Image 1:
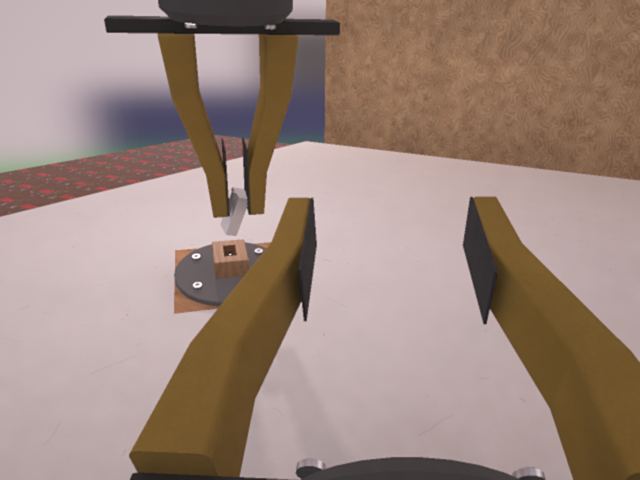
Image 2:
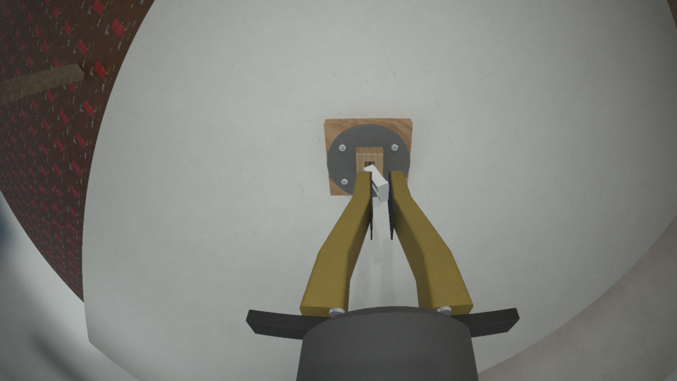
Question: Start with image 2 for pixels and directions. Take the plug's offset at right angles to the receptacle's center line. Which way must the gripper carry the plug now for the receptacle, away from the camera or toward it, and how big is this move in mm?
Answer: Away from the camera, 3.7 mm.
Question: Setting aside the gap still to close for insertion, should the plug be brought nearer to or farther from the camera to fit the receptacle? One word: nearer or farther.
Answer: farther
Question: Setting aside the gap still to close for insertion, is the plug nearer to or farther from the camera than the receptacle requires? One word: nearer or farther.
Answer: nearer
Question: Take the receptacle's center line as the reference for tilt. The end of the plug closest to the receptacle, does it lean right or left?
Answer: It leans left.
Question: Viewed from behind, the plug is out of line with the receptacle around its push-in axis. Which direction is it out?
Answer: Counterclockwise
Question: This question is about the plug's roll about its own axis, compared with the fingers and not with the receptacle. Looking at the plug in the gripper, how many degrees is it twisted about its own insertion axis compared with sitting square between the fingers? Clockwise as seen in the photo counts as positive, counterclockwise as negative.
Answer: -13°
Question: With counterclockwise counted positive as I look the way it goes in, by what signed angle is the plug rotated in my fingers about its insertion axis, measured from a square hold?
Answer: 13°
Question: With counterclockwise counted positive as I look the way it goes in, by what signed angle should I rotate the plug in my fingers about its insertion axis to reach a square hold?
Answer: -13°
